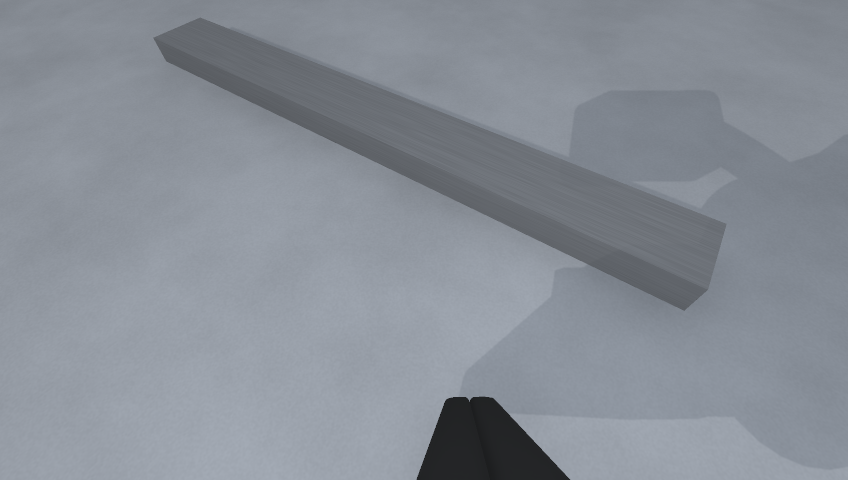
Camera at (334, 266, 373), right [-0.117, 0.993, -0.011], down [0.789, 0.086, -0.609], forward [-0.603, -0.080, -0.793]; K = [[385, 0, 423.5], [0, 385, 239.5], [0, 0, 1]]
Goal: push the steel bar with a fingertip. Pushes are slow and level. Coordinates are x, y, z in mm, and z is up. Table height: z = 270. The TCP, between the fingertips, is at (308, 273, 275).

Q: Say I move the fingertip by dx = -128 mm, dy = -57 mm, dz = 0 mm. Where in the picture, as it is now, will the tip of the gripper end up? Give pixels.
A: (354, 94)

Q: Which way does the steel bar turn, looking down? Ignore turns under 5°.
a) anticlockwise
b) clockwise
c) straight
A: c
